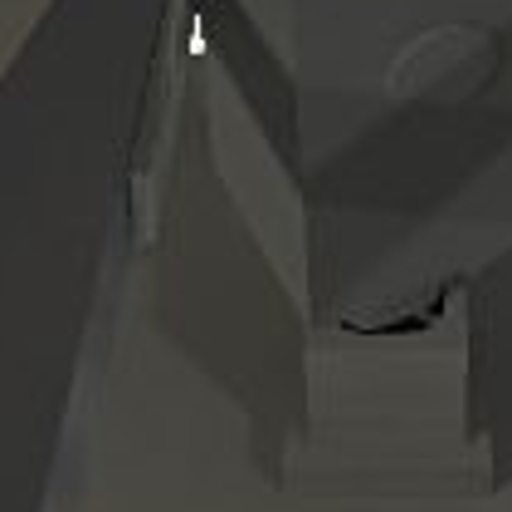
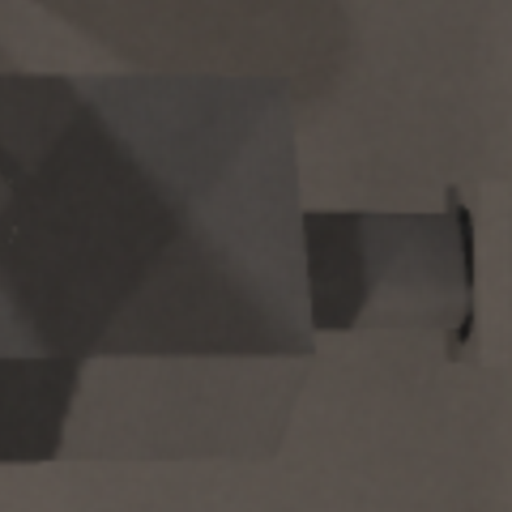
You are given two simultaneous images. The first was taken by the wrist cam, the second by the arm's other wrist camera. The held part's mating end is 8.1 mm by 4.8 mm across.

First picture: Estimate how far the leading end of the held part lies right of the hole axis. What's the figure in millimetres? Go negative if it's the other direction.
0

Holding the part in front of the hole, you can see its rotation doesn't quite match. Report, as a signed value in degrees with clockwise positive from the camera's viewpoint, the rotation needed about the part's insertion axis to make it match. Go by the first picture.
+27 degrees

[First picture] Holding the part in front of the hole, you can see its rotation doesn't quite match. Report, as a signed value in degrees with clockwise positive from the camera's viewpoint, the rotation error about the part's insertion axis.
-27 degrees

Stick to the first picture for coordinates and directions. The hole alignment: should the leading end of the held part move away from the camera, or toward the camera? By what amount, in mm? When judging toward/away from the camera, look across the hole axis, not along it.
0 mm

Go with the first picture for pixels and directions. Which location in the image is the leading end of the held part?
x=389, y=296

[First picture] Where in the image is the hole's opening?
x=386, y=300

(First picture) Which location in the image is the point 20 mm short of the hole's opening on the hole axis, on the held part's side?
x=383, y=124

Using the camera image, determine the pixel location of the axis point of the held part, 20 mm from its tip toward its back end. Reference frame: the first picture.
x=385, y=119

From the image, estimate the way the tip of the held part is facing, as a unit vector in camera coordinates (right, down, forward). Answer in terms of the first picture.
[0.00, 0.71, 0.71]

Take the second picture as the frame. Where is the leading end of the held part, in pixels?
x=456, y=270

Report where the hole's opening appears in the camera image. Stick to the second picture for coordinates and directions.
x=462, y=273

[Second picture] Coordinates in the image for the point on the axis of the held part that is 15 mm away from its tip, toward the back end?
x=233, y=271

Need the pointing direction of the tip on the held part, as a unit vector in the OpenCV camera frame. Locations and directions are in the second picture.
[0.98, 0.00, 0.19]

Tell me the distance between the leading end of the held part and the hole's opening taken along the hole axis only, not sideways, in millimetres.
0

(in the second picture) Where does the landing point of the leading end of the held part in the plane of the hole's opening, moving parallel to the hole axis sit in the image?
x=462, y=270

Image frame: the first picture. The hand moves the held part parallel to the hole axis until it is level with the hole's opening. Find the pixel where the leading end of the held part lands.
x=389, y=299
